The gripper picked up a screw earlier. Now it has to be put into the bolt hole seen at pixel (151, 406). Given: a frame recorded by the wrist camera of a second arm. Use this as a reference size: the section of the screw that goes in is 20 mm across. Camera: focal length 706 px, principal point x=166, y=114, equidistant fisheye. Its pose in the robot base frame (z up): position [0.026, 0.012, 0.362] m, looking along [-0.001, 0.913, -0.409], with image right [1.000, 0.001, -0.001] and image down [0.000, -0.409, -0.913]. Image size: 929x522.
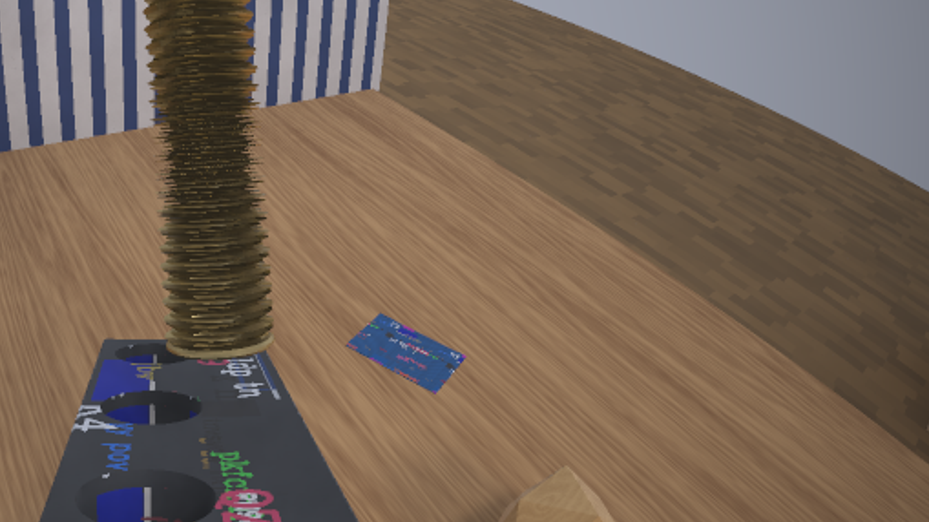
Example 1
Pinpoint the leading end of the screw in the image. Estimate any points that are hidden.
x=220, y=345

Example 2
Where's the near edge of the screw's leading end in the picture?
x=223, y=359

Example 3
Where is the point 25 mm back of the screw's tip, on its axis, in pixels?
x=211, y=207

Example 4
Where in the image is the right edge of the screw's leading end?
x=270, y=341

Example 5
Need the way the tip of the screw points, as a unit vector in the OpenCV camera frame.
[0.07, 1.00, -0.06]

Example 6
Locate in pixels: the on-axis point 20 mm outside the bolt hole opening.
x=151, y=312

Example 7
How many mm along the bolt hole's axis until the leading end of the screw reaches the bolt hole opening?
17.2 mm

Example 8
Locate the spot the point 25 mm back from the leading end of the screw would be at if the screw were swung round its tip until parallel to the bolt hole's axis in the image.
x=221, y=207

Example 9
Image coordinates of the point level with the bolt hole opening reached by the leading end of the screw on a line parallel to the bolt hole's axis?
x=219, y=434

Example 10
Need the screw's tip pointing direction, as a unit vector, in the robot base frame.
[0.07, -0.46, -0.88]

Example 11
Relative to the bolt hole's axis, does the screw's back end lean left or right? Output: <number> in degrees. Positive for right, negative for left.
-4

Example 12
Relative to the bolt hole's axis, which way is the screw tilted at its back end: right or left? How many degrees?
left, 4°

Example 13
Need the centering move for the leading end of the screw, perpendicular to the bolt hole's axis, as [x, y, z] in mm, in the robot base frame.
[-12.7, 13.9, -7.4]

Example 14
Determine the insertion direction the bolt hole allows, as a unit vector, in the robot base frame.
[0.00, -0.47, -0.88]

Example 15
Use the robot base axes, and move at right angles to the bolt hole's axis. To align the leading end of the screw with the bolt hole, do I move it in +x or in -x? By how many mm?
-x, 12.7 mm

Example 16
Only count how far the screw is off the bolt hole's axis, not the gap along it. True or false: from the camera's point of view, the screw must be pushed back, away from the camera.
True

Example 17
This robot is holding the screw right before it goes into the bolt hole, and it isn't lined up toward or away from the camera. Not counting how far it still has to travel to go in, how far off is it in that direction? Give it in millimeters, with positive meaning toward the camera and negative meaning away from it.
+15.5 mm

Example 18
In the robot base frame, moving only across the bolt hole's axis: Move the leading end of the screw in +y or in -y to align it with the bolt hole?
+y
